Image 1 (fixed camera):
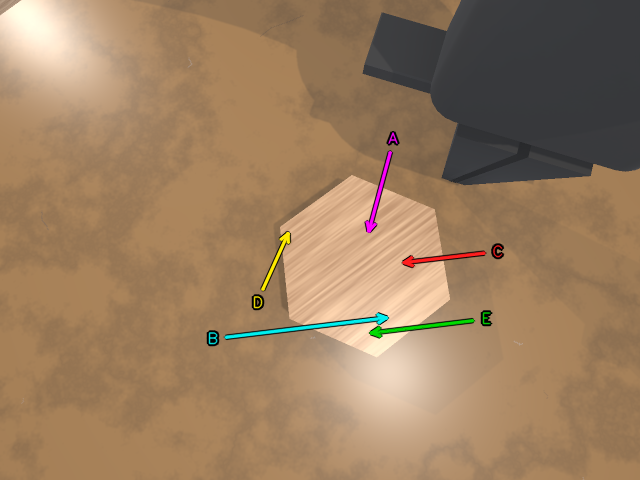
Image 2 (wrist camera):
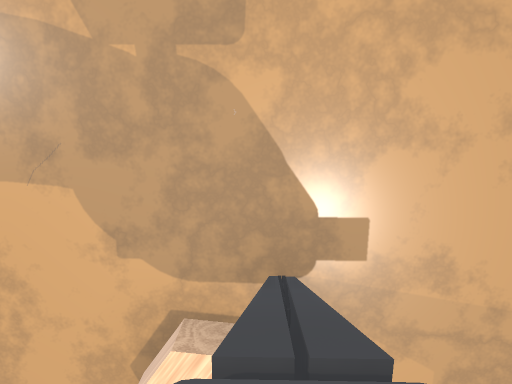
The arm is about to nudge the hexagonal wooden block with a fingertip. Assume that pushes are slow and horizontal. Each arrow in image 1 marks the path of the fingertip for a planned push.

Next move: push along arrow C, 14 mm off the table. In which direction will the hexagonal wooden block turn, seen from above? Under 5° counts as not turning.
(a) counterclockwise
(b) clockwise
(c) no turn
c
